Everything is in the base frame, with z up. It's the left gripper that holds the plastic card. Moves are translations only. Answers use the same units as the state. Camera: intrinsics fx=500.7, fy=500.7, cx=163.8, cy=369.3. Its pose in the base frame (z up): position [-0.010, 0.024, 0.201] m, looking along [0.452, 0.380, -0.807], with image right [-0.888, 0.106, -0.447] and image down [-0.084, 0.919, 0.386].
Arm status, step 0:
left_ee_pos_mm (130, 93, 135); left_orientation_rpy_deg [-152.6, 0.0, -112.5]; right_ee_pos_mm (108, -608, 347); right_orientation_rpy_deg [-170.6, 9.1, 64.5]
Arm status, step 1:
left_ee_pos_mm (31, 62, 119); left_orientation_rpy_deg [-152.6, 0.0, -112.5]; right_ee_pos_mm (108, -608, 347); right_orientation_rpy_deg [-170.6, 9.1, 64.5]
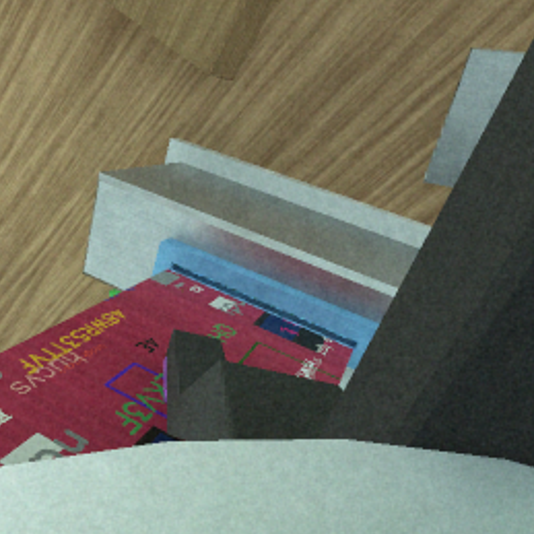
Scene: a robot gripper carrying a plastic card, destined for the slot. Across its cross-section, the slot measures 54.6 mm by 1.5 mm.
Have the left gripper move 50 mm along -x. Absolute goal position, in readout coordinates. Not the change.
(-19, 62, 119)
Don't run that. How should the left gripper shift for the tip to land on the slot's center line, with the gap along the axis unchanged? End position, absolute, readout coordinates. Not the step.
(31, 62, 119)
